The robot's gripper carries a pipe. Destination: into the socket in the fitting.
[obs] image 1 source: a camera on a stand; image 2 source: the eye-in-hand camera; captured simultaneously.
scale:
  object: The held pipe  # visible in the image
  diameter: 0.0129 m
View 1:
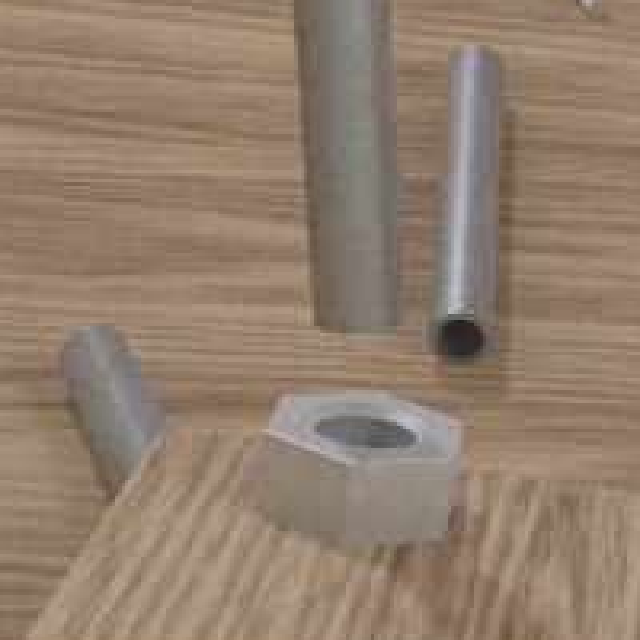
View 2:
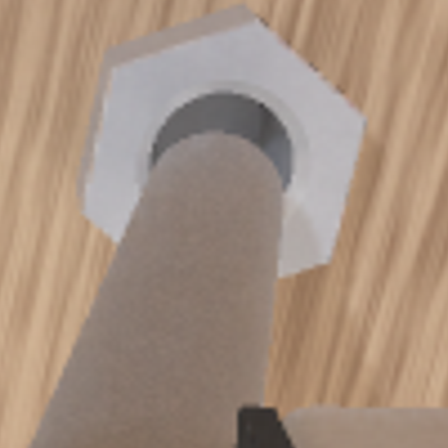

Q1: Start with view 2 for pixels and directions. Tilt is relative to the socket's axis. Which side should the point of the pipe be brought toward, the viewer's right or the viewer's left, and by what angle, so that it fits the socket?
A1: The viewer's left, 10°

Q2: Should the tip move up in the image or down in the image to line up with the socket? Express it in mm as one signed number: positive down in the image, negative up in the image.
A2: 0.0

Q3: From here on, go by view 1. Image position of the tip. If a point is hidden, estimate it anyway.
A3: [360, 318]

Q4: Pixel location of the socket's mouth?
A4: [366, 424]

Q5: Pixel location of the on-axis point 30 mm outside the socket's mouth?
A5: [391, 221]

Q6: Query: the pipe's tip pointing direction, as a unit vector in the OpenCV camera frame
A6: [0.01, 0.96, 0.29]

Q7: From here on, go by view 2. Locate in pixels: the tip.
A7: [214, 200]

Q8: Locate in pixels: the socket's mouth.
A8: [223, 166]

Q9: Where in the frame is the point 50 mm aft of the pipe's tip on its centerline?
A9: [167, 376]

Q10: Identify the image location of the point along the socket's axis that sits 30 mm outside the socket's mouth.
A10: [264, 240]

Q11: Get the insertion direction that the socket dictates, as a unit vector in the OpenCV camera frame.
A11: [0.00, -0.26, 0.96]

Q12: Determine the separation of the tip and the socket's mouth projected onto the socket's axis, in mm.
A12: 15.5 mm

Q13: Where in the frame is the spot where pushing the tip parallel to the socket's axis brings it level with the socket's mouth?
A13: [197, 166]

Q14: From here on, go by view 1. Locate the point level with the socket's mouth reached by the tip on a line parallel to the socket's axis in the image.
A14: [347, 423]

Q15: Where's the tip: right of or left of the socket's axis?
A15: Left

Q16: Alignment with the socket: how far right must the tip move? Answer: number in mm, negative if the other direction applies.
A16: 2.7
